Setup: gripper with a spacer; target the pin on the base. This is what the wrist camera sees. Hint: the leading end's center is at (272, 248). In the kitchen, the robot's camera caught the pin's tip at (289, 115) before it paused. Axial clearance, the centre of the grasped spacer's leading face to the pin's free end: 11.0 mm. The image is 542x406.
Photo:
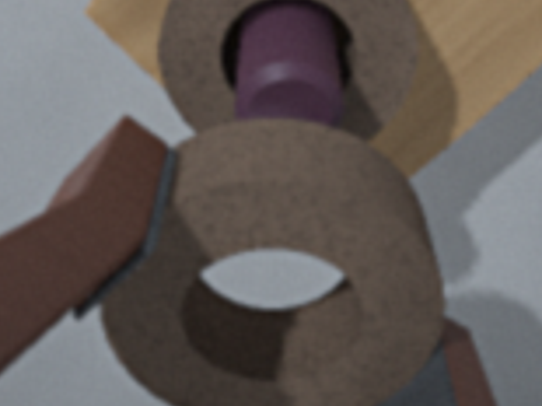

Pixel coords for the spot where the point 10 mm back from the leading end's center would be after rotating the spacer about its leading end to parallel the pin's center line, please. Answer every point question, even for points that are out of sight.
(272, 286)
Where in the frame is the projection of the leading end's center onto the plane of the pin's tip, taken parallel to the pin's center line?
(273, 210)
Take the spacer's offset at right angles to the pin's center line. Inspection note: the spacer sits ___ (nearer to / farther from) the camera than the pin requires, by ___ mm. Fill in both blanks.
Farther from, 17.6 mm
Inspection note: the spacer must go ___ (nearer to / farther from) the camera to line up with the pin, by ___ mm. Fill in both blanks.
Nearer to, 17.6 mm
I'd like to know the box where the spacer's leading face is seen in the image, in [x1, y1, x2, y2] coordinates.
[119, 118, 426, 356]
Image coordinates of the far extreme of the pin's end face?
(289, 151)
